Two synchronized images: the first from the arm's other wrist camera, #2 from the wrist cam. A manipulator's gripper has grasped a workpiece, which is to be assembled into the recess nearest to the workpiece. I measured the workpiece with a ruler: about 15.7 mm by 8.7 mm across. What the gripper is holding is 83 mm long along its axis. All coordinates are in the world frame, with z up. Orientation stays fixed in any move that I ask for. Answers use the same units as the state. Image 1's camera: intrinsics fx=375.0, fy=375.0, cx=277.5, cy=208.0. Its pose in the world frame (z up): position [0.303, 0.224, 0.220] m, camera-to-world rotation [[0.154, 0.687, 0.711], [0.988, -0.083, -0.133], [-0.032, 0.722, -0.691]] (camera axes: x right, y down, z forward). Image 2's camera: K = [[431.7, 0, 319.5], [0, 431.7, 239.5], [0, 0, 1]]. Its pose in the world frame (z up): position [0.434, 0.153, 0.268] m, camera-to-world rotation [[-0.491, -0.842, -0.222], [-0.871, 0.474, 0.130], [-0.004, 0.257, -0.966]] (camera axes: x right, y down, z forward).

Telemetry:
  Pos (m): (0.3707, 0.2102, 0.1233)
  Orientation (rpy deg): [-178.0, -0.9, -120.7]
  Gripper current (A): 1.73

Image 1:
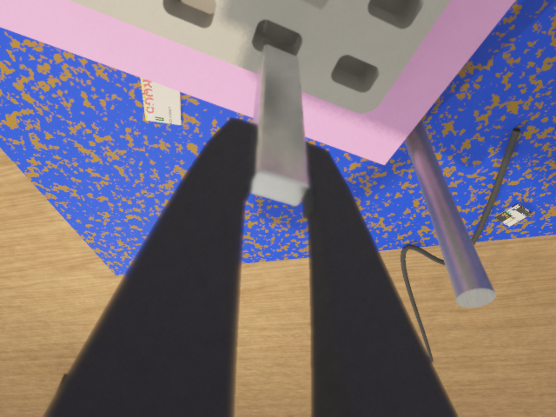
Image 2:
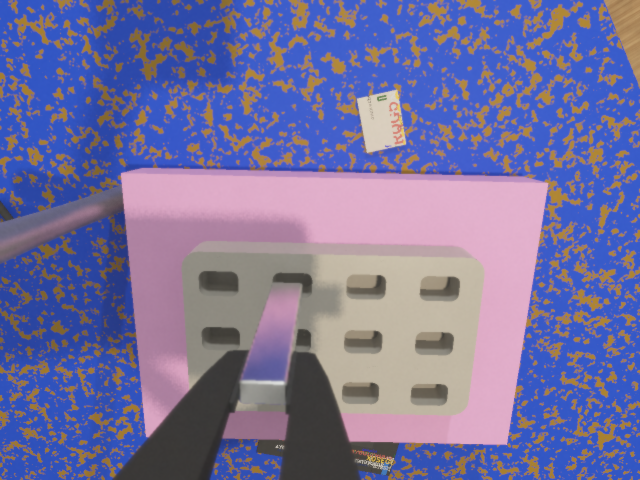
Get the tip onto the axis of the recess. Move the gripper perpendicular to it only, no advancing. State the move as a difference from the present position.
(-0.0027, -0.0006, 0.0000)
